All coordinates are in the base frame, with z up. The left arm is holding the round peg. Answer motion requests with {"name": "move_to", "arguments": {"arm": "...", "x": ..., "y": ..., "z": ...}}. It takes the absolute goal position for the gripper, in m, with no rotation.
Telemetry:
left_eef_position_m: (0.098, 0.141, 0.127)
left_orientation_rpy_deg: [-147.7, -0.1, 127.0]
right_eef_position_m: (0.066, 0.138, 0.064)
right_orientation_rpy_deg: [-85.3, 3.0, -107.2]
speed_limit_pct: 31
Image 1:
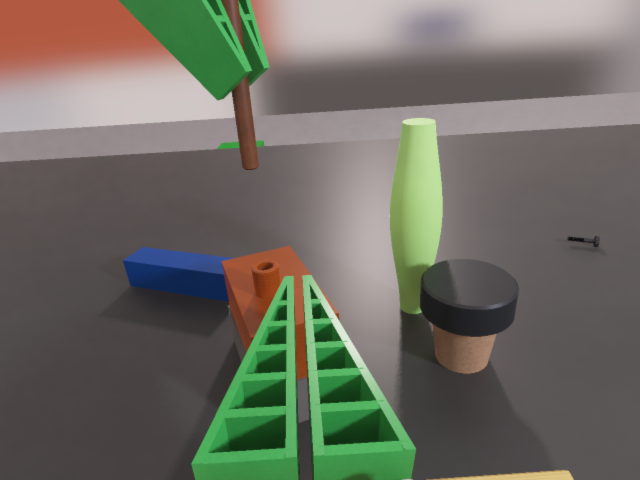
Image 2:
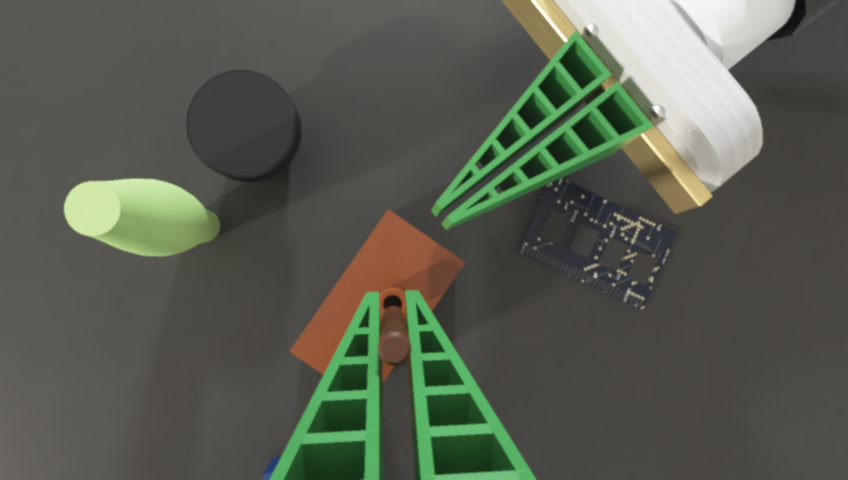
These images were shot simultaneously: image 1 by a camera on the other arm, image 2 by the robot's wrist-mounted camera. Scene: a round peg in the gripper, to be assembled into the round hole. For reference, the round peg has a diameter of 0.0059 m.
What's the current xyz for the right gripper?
(0.066, 0.138, 0.064)
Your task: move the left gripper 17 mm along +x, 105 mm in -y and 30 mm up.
{"name": "move_to", "arguments": {"arm": "left", "x": 0.115, "y": 0.036, "z": 0.157}}
